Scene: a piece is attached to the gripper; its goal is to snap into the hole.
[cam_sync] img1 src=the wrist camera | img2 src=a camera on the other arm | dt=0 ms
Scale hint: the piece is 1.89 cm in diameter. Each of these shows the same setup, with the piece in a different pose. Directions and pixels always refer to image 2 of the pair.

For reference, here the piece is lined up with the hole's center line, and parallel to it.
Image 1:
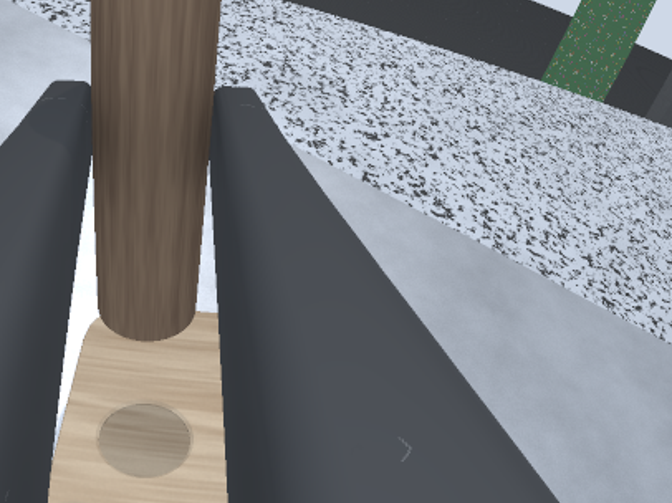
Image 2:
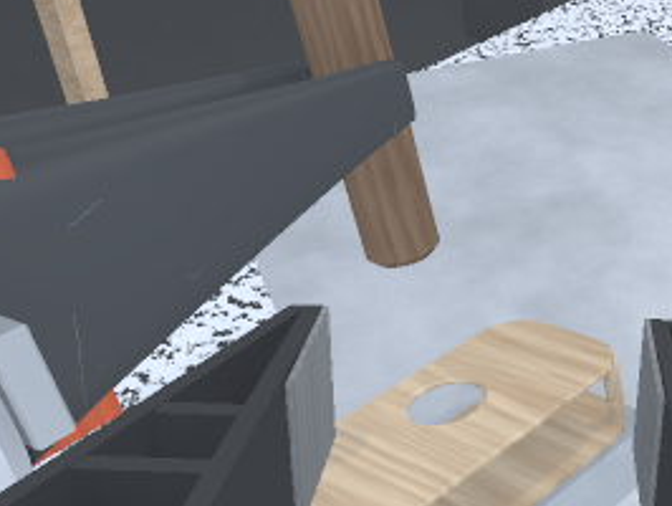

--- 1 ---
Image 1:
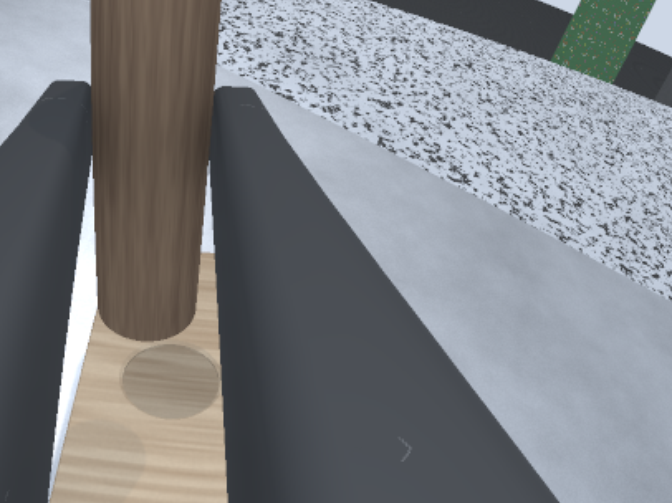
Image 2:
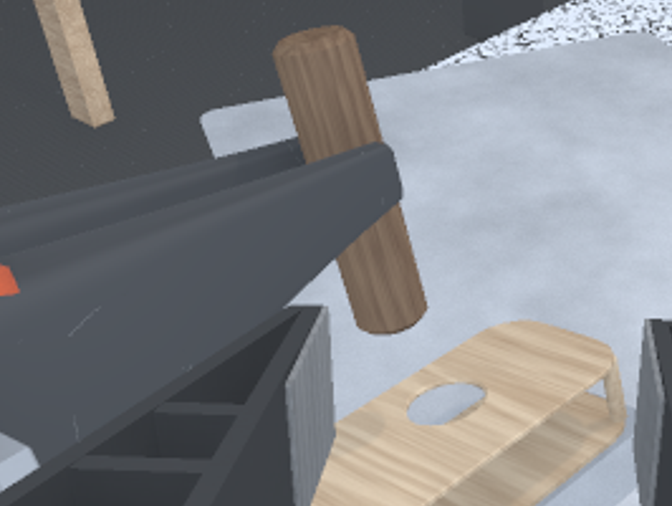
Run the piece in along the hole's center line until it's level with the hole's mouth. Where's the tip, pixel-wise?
(418, 405)
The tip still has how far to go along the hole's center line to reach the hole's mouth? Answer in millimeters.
26.3 mm
